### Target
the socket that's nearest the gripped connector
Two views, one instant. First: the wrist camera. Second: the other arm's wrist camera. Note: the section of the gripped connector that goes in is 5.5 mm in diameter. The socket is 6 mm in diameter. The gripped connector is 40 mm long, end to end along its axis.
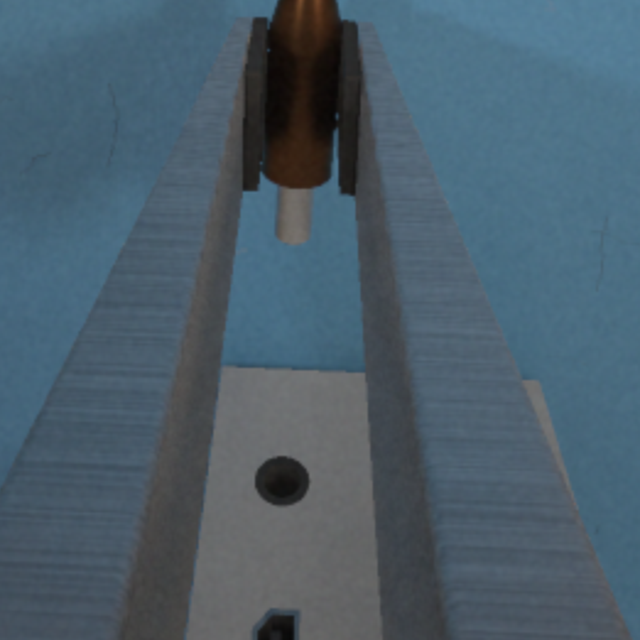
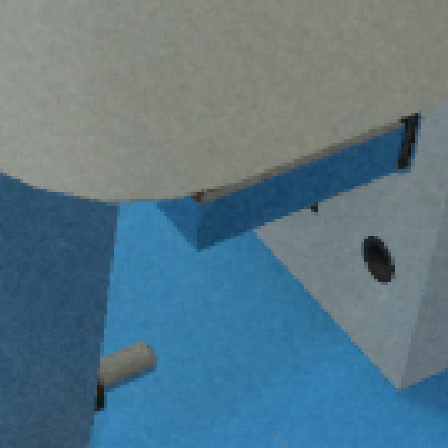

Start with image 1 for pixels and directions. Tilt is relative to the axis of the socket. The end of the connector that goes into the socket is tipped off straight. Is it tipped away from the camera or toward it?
toward
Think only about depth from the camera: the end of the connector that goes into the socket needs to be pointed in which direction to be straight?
Away from the camera
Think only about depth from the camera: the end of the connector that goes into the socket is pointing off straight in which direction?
Toward the camera
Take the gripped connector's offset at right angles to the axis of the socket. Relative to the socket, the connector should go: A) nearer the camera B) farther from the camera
A
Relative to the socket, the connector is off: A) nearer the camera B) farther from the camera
B
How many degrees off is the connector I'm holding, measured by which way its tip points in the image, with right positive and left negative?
-1.6°
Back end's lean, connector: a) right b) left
a
